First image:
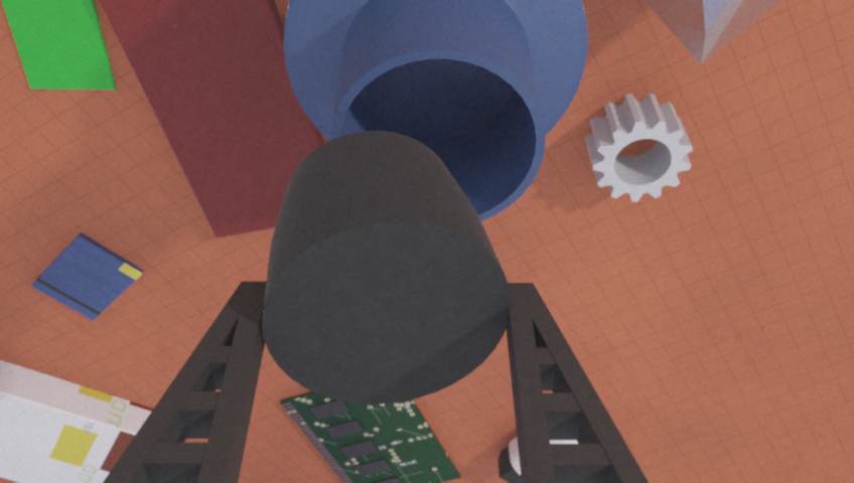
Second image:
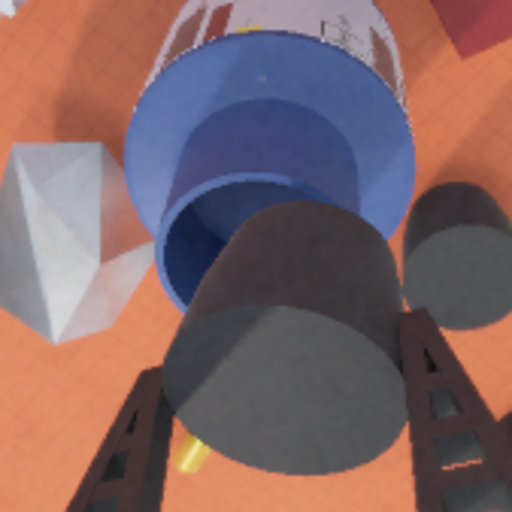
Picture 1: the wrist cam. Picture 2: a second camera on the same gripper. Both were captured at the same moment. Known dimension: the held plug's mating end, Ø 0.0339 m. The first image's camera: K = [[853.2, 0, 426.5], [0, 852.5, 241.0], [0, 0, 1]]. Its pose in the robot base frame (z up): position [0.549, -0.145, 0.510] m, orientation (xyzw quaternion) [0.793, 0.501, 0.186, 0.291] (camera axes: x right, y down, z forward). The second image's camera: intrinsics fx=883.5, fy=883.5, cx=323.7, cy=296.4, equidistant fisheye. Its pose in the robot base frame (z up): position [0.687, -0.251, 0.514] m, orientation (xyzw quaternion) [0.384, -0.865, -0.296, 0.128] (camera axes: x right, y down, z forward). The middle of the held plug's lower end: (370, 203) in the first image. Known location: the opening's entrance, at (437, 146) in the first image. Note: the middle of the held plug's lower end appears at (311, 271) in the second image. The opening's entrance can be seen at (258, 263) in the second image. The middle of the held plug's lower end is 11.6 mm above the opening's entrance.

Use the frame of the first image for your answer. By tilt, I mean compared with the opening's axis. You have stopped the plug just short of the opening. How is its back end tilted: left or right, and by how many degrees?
Right, 8°

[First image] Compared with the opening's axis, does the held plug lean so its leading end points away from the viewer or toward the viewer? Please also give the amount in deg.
away, 2 deg

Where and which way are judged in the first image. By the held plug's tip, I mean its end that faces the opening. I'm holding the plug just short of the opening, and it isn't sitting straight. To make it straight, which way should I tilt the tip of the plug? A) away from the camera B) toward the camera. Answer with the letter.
B

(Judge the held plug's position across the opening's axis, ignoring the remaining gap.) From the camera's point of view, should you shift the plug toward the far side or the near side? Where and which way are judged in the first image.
The near side
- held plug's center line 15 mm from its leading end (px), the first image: (379, 259)
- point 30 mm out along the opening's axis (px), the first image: (440, 258)
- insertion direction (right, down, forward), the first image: [0.00, -0.65, 0.76]
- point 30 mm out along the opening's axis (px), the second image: (245, 375)
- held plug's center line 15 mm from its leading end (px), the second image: (298, 332)
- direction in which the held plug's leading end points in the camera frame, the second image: [0.13, -0.65, 0.74]
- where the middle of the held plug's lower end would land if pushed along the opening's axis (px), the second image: (313, 232)
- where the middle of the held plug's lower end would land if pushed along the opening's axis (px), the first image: (373, 163)

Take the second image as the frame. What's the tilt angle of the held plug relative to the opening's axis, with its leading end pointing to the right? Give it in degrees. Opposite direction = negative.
7

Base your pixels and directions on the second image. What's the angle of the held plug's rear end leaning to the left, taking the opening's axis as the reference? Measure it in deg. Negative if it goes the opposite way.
7
